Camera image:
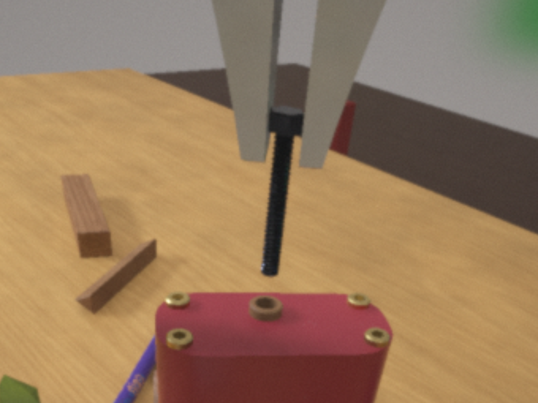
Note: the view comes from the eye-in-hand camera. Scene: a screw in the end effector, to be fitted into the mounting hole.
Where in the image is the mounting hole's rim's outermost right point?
x=277, y=304

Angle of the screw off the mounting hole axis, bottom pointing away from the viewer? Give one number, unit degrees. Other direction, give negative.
-1

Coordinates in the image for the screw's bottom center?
x=269, y=273

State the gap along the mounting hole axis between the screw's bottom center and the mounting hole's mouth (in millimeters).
14.0

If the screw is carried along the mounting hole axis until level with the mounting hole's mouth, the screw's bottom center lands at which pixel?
x=264, y=328

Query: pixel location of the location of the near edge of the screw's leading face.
x=269, y=277

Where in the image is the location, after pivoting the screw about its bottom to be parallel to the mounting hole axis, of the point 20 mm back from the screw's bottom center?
x=279, y=178

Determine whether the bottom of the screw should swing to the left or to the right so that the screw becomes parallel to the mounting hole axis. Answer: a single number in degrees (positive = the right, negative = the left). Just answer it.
1

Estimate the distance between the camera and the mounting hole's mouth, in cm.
13.9 cm

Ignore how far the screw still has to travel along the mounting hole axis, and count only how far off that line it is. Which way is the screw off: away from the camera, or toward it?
toward

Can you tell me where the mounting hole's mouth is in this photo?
x=266, y=303
